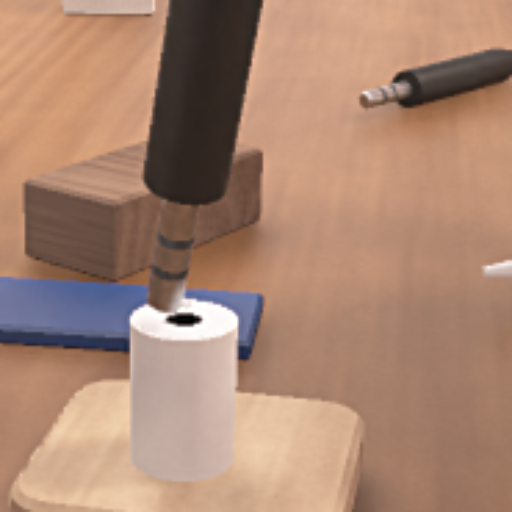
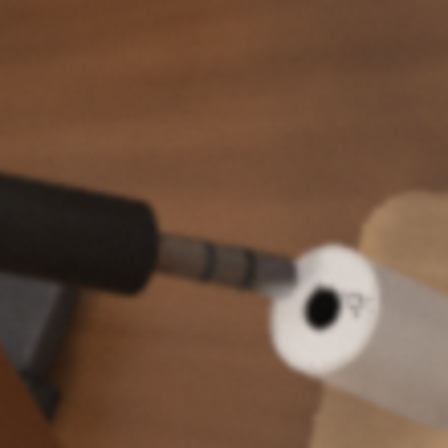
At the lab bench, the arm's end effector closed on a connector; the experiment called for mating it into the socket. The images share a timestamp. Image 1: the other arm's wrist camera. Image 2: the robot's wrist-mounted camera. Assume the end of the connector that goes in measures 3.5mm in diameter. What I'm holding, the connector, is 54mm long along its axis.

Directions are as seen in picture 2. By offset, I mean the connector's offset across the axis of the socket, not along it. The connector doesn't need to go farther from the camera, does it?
No, it doesn't.
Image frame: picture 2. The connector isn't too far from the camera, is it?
Yes, it is.
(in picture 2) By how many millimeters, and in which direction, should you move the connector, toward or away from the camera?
2.3 mm toward the camera
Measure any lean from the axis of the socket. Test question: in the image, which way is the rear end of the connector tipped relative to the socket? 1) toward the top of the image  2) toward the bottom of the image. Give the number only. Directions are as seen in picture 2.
2
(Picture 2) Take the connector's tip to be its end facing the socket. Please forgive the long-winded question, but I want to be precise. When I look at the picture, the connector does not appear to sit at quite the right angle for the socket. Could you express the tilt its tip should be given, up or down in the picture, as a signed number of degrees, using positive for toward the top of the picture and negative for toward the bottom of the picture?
-13°
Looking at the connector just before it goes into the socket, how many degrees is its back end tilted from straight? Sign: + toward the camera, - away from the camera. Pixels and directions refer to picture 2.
-9°
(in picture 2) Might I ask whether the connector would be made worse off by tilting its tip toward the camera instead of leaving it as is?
Yes
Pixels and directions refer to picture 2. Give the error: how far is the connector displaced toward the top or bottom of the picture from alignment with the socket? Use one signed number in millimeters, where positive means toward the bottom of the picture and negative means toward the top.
-1.1 mm
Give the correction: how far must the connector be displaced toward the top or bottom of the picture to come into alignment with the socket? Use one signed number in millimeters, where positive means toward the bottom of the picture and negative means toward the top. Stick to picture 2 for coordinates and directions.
+1.1 mm
